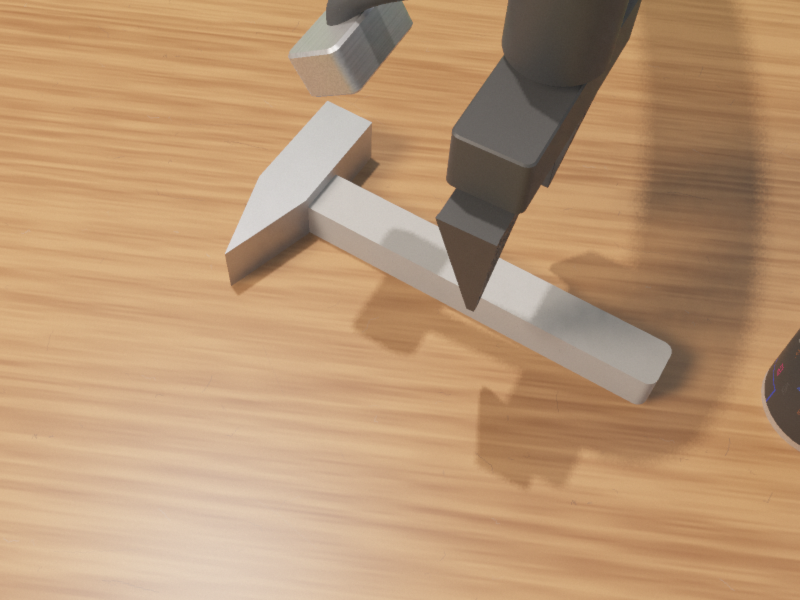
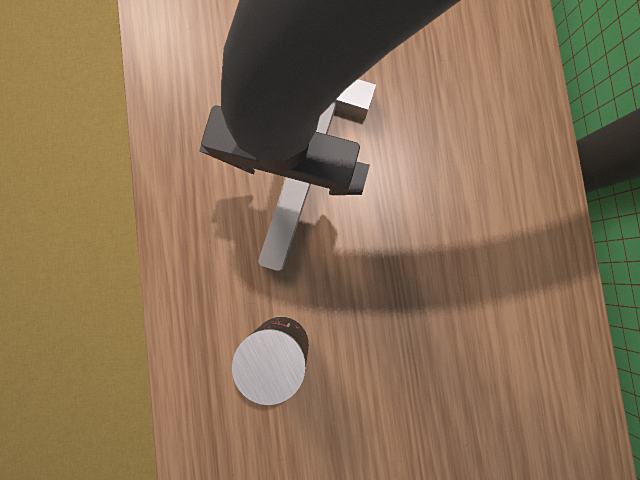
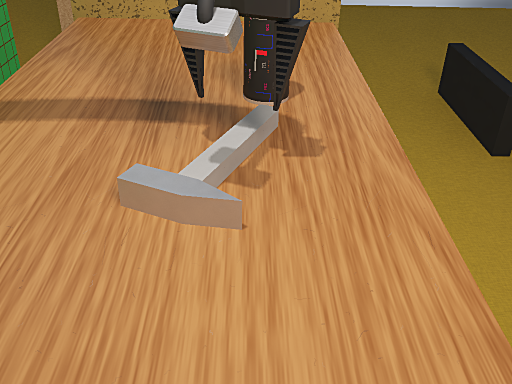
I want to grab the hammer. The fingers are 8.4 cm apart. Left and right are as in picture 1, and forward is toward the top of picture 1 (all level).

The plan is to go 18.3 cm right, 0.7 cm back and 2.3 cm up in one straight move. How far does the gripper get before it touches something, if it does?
About 15.9 cm
